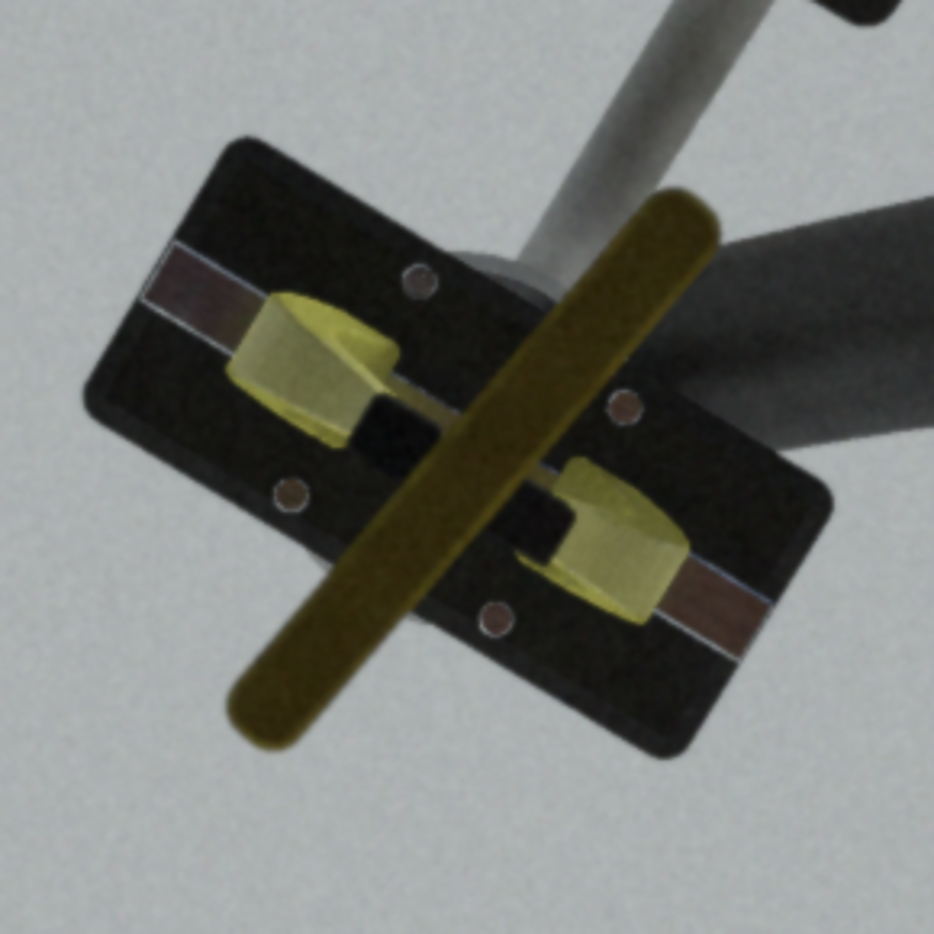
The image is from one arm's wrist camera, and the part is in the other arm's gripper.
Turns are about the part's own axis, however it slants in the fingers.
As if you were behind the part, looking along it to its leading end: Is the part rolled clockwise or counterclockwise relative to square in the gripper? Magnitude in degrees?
9 deg counterclockwise
